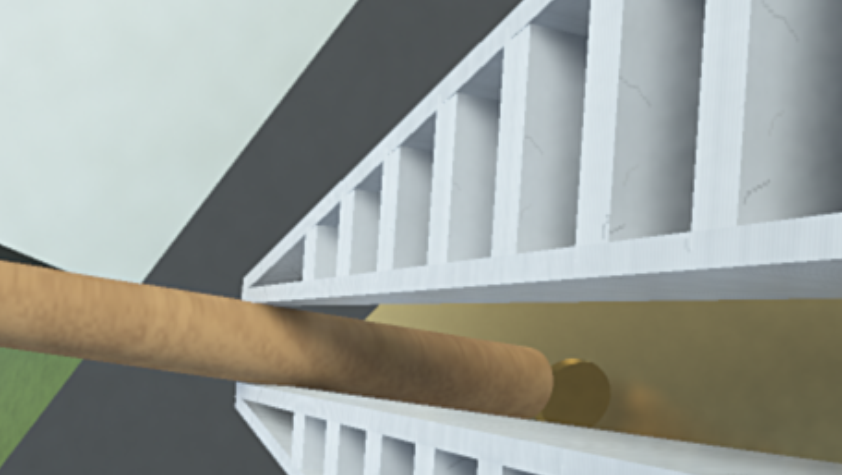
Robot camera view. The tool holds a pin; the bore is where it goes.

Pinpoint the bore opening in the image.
[569, 396]
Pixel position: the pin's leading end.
[521, 383]
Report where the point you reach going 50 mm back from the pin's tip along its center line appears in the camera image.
[200, 334]
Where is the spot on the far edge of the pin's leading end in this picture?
[494, 373]
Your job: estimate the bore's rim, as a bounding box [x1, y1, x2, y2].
[531, 358, 610, 434]
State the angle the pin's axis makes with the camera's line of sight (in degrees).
47.0 degrees
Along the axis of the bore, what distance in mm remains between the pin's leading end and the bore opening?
8 mm
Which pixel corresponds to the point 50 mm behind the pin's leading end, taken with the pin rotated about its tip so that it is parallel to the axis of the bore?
[235, 283]
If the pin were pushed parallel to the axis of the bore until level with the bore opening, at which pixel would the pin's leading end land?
[557, 396]
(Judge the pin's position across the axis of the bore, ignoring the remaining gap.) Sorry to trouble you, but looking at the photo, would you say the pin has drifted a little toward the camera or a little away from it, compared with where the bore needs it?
away
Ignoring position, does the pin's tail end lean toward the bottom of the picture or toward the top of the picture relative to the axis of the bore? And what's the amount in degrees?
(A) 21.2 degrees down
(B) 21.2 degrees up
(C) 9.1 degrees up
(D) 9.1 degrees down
D
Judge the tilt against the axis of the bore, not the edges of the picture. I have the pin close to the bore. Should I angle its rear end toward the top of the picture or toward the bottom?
Top
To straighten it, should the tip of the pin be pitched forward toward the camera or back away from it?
The tip should be pitched back away from the camera.
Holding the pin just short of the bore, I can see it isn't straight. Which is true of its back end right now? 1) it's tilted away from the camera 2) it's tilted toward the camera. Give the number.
1
